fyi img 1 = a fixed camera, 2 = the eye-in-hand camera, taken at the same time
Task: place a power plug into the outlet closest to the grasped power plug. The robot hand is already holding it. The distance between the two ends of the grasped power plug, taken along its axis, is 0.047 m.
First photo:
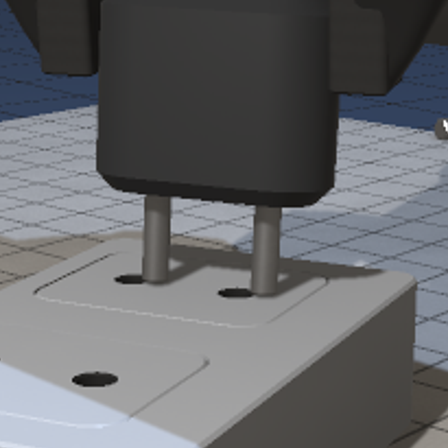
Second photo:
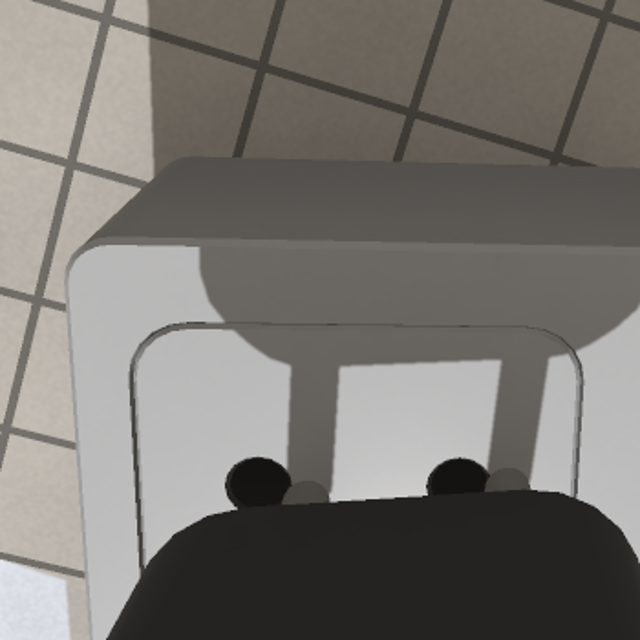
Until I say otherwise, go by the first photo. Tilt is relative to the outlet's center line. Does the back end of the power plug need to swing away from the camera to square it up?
No
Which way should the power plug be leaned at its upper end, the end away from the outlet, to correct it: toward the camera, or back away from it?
Toward the camera
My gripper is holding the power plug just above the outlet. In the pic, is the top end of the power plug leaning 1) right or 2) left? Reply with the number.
1
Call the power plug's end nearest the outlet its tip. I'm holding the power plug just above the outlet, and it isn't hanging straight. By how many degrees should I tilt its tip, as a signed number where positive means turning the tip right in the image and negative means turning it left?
3°
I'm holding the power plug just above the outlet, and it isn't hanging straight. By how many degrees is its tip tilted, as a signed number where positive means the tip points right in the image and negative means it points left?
-3°
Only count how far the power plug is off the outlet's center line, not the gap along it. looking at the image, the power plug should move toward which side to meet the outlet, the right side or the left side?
the left side
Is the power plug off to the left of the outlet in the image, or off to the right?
It's off to the right.
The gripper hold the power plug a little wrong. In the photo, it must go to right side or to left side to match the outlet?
Left side
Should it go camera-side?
No.
